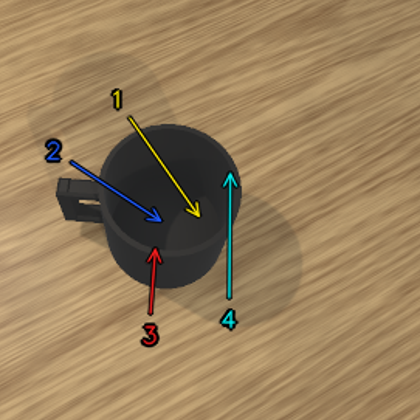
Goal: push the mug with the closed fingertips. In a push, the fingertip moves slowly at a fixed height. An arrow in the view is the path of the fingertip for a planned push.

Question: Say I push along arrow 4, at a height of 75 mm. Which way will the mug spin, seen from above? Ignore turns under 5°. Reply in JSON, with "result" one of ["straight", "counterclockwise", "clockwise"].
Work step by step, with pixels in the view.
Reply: The push goes from (229, 297) to (230, 173).
In the view, it goes mostly up.
The center of mass is at (158, 213). Projected to the push's height, it's at (159, 189).
The push's line passes right of the center of mass.
Pushing up, right of the center of mass, turns it counterclockwise.
Answer: {"result": "counterclockwise"}
